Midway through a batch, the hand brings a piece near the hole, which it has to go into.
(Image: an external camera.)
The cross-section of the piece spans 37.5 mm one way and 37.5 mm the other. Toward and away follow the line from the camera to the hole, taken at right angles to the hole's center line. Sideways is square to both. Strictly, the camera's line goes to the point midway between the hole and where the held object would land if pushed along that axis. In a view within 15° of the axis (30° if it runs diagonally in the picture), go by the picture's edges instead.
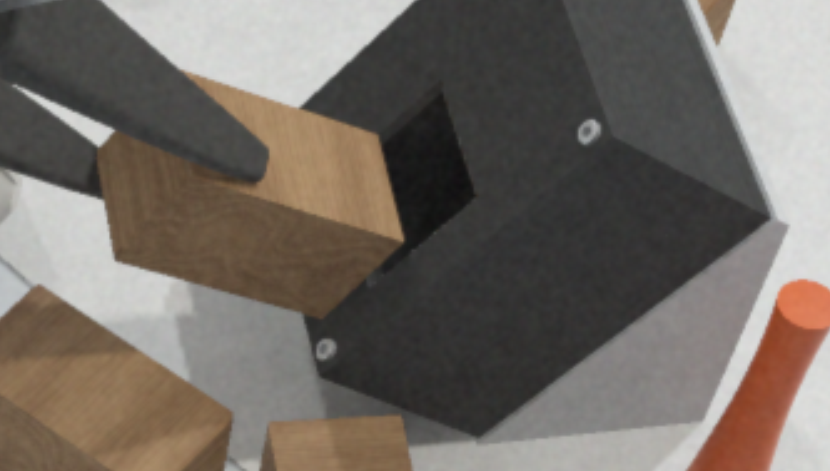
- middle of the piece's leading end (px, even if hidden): x=352, y=228
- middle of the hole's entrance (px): x=404, y=184
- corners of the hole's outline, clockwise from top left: x=341, y=173, x=437, y=89, x=471, y=195, x=372, y=278
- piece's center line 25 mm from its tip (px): x=280, y=206
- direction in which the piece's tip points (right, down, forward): [0.84, 0.17, 0.52]
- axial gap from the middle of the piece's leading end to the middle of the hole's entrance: 2.3 mm
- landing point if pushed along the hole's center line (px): x=358, y=230

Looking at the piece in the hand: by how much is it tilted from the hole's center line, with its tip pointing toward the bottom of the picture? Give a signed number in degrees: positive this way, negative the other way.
-5

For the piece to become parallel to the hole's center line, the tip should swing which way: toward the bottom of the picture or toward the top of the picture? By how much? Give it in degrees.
5 degrees down

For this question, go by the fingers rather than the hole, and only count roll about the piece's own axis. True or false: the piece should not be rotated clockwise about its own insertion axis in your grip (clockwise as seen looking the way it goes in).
False

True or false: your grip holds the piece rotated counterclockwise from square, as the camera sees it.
True

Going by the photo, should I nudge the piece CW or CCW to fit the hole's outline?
Nudge it 3° CCW.

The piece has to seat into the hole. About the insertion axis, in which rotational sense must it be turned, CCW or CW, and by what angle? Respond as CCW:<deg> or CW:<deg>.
CCW:3

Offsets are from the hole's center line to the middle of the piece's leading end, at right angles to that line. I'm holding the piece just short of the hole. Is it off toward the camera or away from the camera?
It's off away from the camera.

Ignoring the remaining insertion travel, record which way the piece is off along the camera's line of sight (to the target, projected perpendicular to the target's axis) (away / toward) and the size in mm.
Away, 9.8 mm

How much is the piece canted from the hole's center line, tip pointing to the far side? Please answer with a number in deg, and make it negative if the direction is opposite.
-4
